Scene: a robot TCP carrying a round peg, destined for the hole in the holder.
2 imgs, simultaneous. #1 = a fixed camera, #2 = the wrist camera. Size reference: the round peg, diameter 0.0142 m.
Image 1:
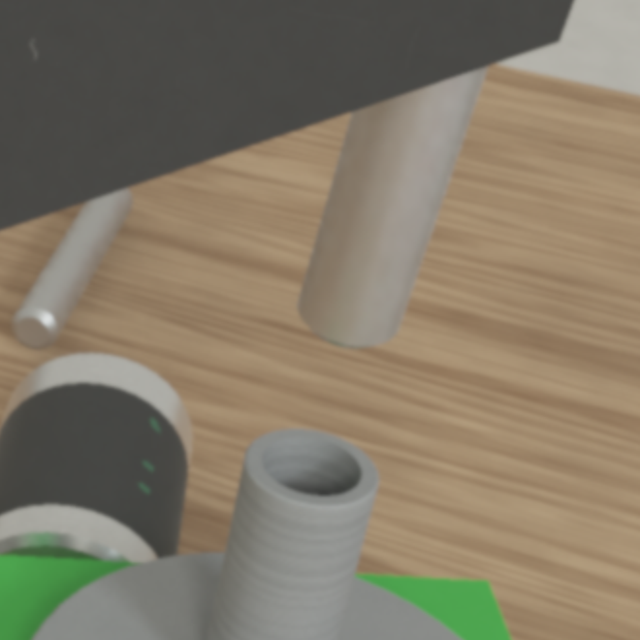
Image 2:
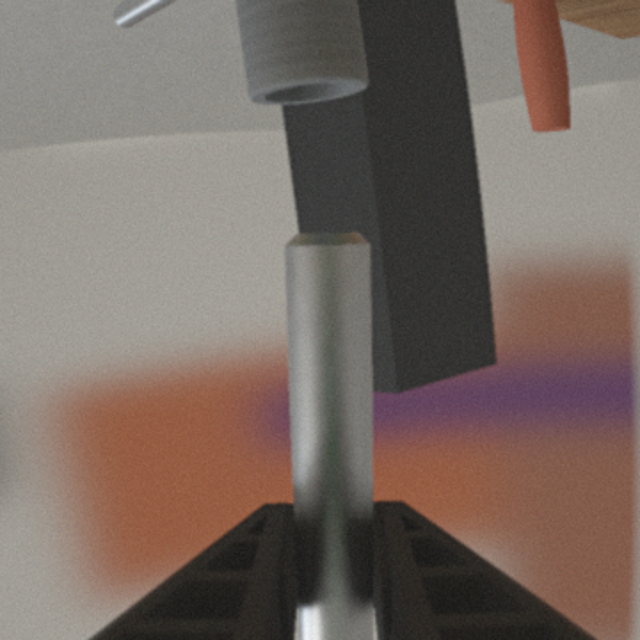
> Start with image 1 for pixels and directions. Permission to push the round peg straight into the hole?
Not yet. Swing the round peg's rear end 3° left and 5° farther from the camera, pivoting on its tip. Then guide it straight in.
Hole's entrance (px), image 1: (311, 465)
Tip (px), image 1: (344, 326)
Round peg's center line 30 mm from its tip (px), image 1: (403, 136)
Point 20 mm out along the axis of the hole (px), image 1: (338, 350)
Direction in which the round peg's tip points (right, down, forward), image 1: [-0.10, 0.74, 0.66]
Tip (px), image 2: (326, 233)
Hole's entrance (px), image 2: (309, 92)
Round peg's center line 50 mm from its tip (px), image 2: (333, 517)
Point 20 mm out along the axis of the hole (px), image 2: (324, 208)
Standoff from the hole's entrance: 24.1 mm
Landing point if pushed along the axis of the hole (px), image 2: (308, 92)
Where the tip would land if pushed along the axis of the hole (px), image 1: (311, 466)

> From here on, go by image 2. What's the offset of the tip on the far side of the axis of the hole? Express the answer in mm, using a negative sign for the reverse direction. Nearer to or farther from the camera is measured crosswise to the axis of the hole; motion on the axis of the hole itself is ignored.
-0.1
